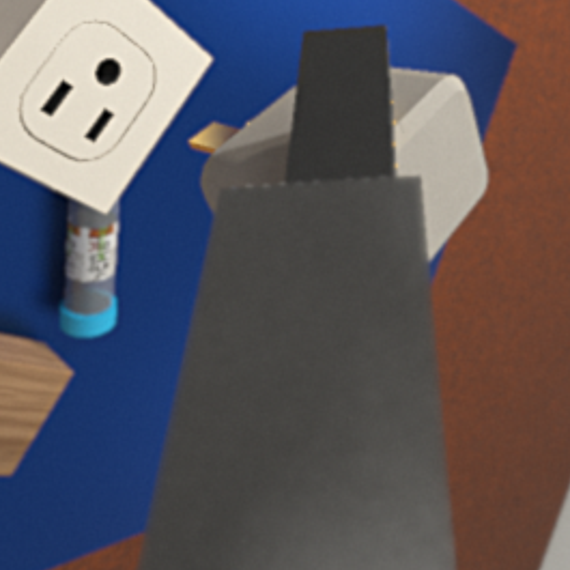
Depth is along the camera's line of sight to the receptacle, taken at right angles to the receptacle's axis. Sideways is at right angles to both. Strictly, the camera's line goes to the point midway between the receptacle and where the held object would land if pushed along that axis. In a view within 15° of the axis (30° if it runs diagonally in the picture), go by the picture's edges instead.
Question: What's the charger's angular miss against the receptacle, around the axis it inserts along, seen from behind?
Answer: 25.5 degrees clockwise
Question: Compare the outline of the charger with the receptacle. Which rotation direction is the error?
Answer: Clockwise
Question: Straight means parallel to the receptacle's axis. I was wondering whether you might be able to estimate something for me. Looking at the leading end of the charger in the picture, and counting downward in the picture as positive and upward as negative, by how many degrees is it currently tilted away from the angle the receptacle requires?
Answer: +6.7°
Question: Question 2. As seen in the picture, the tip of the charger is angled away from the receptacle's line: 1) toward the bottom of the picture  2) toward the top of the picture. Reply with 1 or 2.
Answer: 1
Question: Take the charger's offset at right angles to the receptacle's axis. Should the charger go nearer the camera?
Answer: Yes
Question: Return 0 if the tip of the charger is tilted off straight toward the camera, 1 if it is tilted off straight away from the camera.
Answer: 1
